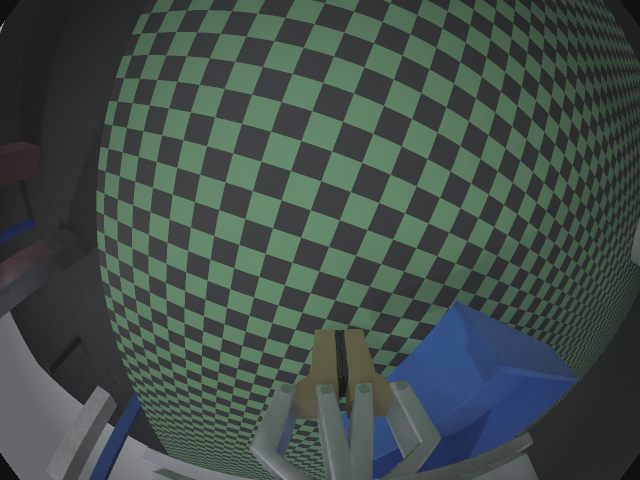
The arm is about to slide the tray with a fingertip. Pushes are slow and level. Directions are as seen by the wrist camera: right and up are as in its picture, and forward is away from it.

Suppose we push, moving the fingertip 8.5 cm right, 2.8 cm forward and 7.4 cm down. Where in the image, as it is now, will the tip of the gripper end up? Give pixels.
[438, 398]

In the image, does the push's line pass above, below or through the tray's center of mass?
Through it

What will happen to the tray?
It slides along with almost no turn.

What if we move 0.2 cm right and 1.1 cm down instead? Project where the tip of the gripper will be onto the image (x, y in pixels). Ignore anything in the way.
[341, 359]

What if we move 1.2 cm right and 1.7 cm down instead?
[358, 367]

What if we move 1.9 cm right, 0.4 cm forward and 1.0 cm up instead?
[372, 320]

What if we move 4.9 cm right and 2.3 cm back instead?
[443, 351]
